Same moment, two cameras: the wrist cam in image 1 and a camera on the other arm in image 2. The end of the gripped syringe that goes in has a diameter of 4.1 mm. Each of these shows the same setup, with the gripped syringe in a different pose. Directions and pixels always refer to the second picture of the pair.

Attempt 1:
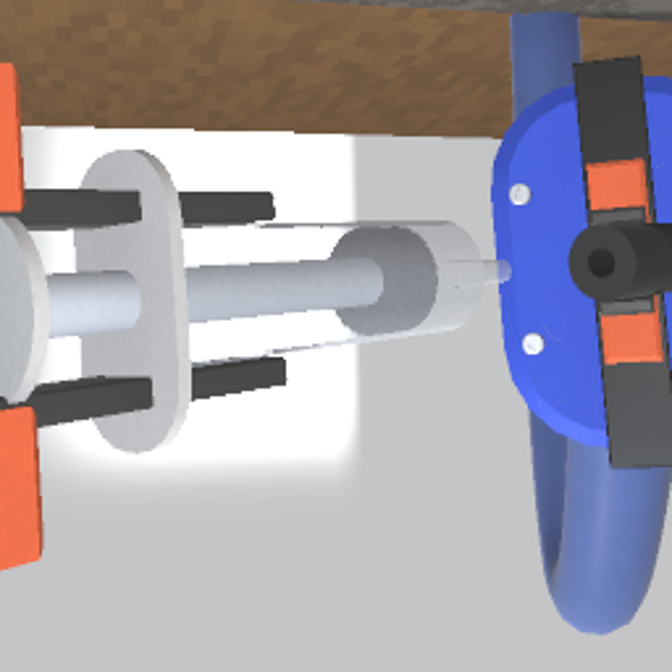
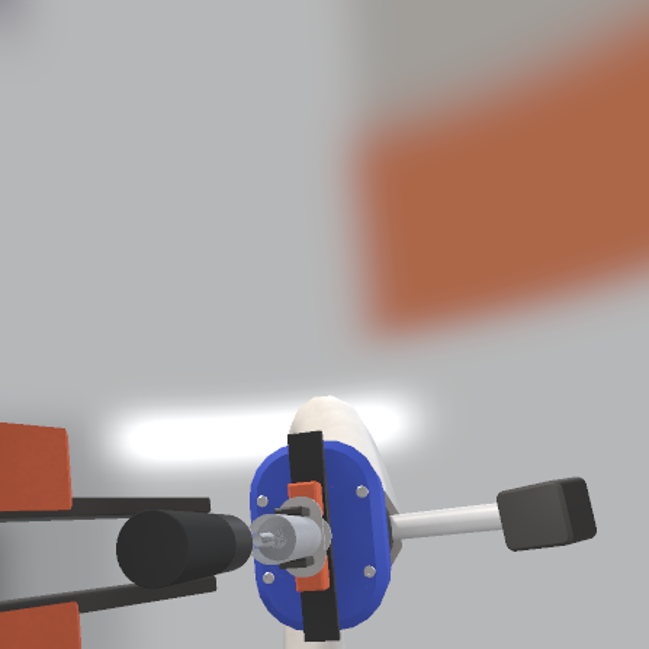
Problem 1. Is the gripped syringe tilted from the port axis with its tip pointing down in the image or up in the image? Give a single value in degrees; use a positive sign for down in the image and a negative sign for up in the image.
0

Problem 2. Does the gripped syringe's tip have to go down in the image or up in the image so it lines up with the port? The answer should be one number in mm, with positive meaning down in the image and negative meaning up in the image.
0.0

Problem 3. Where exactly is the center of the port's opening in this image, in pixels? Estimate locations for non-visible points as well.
(225, 543)

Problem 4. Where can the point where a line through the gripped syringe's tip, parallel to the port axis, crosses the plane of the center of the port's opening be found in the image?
(225, 543)

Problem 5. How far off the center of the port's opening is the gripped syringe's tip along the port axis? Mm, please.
28.2 mm

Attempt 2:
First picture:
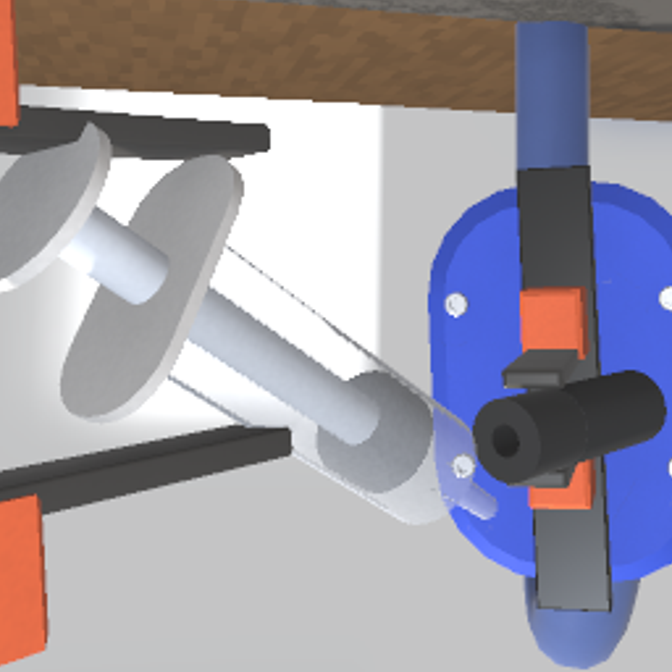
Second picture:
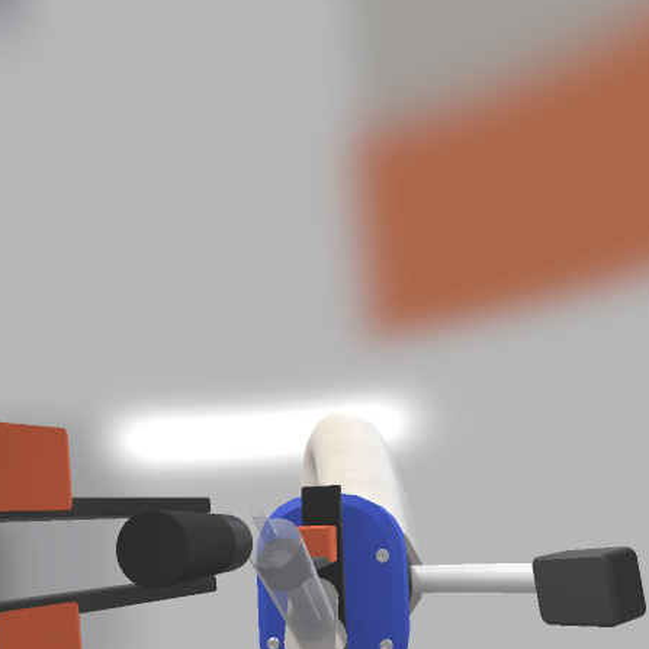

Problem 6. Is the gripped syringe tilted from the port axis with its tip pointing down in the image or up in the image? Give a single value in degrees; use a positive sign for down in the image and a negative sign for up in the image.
-32

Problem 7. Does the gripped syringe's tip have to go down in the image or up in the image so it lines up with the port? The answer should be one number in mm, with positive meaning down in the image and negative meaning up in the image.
7.3

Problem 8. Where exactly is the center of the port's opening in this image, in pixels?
(225, 543)

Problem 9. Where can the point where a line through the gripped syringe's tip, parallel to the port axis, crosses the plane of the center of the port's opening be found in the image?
(244, 509)

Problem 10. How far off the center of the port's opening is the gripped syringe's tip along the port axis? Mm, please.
11.3 mm

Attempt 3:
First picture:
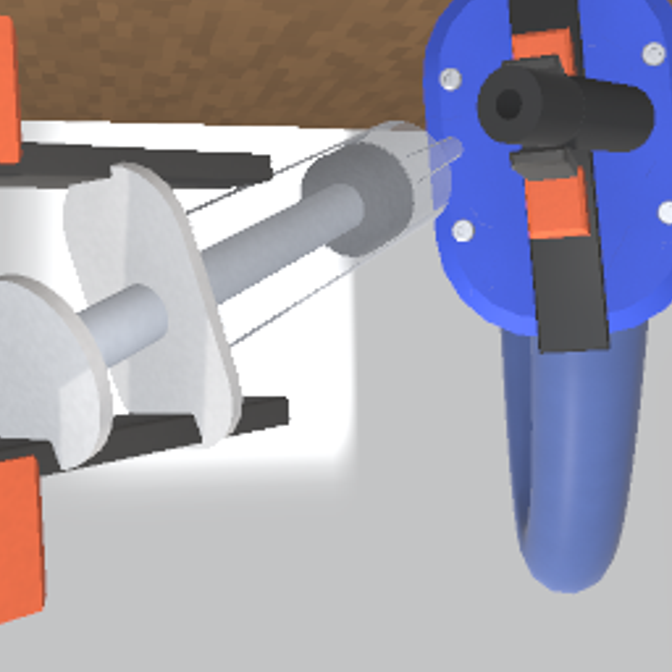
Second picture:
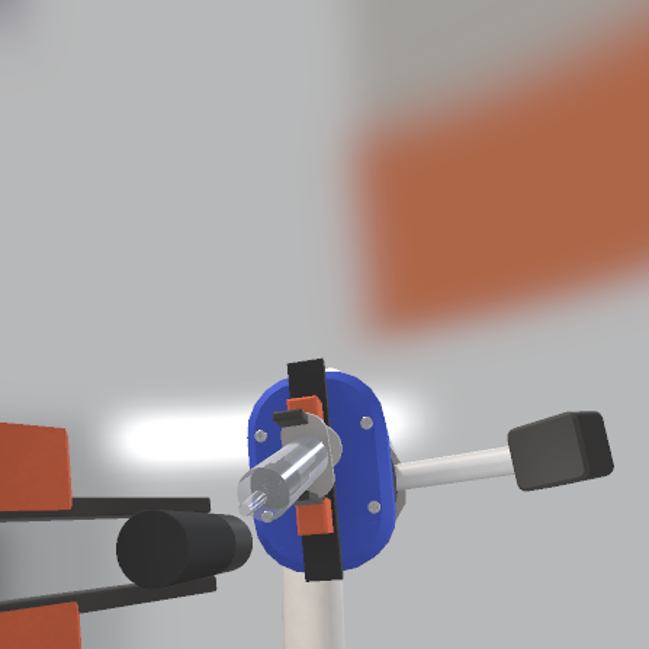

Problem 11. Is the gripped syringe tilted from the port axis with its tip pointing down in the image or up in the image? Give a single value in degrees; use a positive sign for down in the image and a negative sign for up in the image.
19

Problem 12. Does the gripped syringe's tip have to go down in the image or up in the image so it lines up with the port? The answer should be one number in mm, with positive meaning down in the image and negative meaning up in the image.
7.7

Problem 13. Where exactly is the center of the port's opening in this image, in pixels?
(225, 543)

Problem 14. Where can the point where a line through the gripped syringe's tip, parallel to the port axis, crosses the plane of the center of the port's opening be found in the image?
(224, 508)

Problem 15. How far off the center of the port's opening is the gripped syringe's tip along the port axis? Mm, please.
16.1 mm

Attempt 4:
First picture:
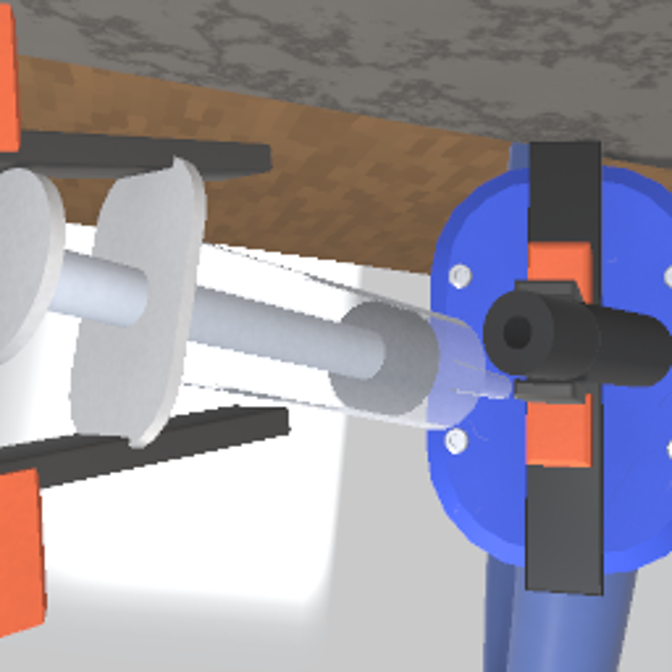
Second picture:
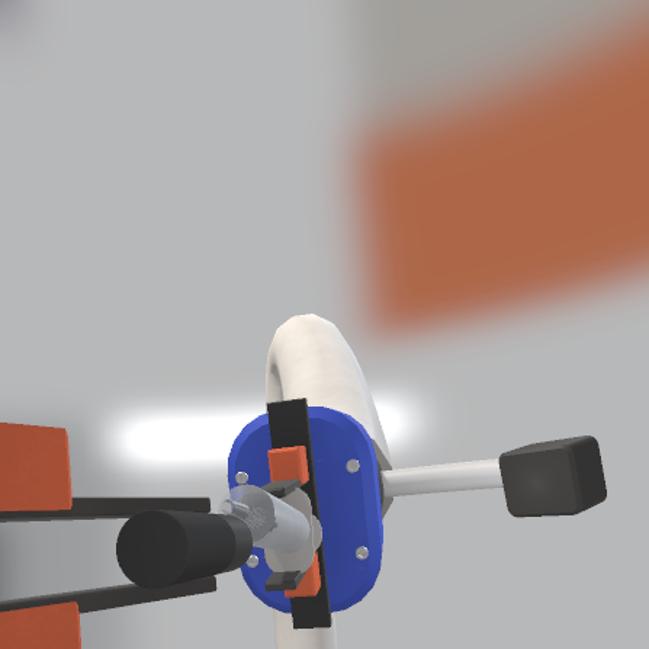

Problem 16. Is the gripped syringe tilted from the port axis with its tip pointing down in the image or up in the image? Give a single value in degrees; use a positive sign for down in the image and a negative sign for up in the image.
-5

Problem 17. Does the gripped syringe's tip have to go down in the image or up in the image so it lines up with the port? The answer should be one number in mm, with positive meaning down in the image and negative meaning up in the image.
8.2

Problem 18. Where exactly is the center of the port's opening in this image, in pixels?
(225, 543)

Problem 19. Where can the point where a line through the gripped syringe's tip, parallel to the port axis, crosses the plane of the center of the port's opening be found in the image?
(222, 506)

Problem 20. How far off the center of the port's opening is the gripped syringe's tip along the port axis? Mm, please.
3.6 mm
